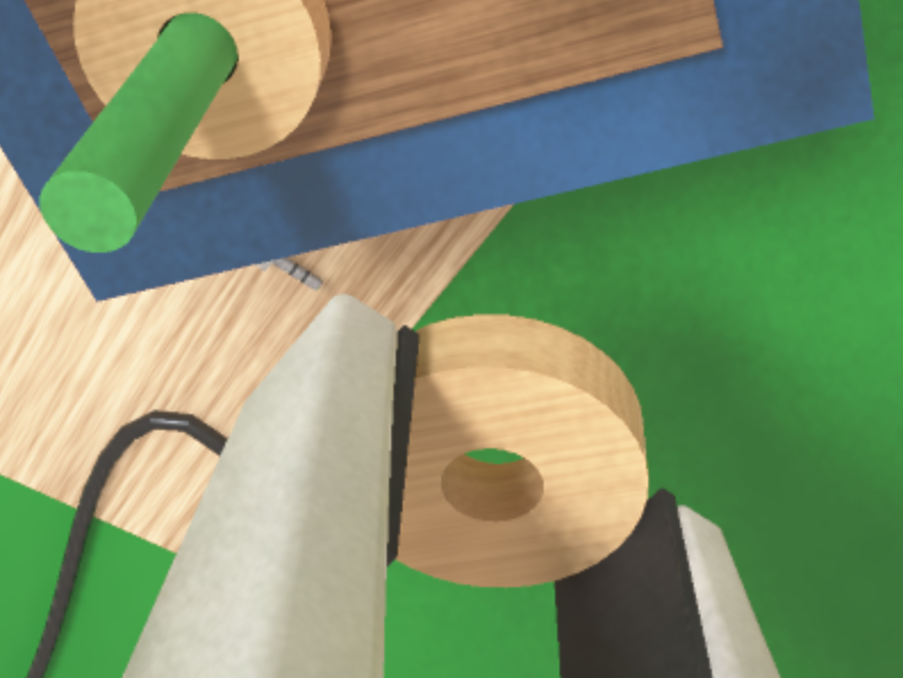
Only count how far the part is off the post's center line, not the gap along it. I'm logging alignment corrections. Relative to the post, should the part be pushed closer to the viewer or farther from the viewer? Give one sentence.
It should be pushed closer to the viewer.
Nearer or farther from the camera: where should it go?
nearer
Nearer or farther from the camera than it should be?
farther
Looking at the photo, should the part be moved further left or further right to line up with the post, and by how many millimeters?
Further left, 42.5 mm
